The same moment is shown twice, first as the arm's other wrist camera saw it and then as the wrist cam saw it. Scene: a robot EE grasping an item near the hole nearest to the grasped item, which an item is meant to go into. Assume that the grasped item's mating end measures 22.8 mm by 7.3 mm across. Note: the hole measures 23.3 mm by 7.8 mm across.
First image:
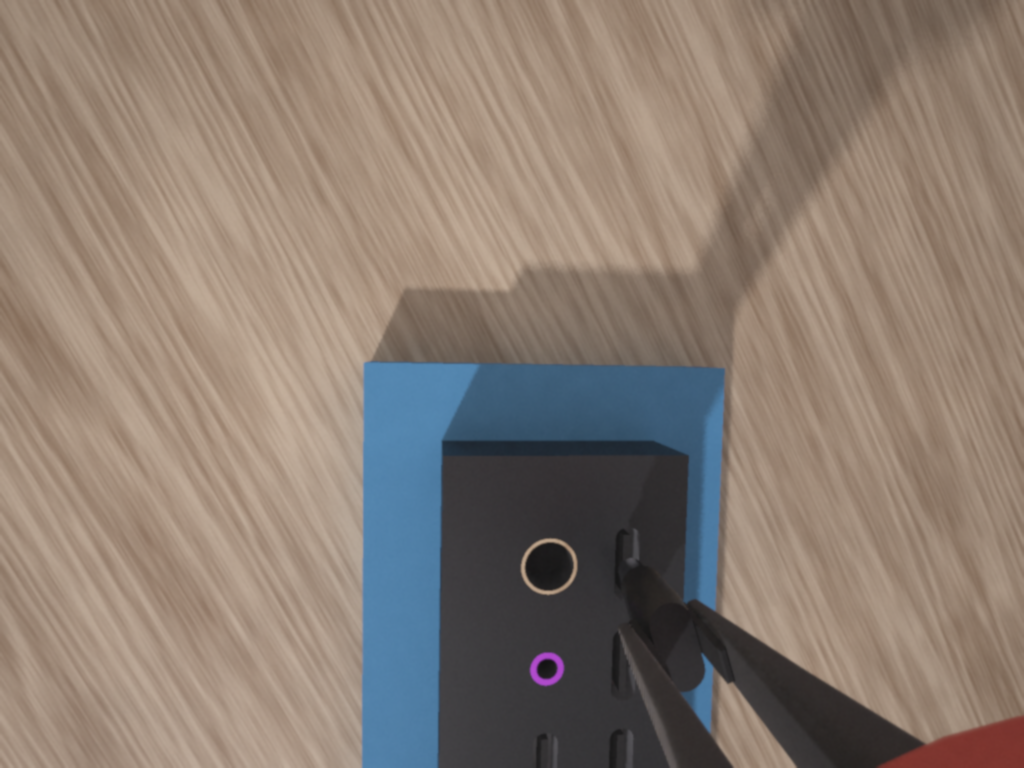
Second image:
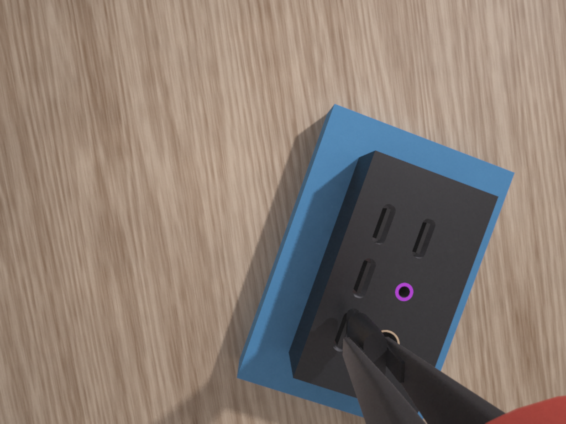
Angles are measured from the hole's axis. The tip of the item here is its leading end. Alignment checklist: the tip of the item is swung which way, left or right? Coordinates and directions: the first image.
right
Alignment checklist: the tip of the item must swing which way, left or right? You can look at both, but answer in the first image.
left
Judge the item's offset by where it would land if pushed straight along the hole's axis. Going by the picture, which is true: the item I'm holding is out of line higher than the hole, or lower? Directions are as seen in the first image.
lower
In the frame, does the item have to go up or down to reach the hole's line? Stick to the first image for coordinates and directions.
It has to go up in the frame.
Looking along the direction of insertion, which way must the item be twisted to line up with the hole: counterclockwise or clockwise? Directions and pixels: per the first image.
clockwise
